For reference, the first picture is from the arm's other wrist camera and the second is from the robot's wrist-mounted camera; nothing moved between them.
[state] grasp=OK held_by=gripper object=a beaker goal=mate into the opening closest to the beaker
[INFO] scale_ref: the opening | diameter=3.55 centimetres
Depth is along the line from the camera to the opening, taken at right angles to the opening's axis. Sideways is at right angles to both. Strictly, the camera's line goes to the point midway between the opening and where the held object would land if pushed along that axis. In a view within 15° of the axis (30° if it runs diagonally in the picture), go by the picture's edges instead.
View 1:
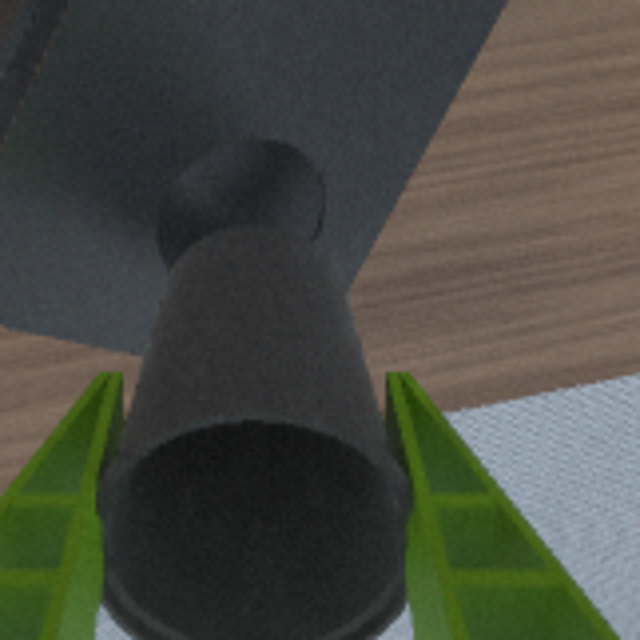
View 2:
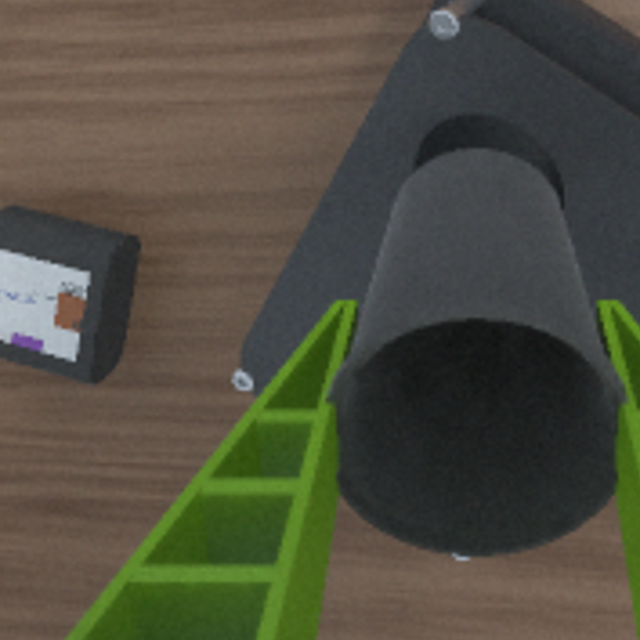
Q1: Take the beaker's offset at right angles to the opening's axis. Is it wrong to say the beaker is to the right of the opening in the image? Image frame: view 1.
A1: Yes
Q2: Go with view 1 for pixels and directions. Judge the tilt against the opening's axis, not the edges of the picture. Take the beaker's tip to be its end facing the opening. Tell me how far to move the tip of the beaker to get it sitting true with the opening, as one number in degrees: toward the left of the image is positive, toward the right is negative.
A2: 17°
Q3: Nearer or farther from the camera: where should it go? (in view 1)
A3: nearer
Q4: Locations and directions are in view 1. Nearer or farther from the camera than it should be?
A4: farther
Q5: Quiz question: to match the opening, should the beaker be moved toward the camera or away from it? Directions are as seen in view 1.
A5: Toward it
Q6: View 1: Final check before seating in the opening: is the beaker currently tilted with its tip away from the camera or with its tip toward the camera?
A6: It is tilted with its tip 10° away from the camera.
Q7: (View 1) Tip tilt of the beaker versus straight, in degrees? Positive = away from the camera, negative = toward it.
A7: +10°
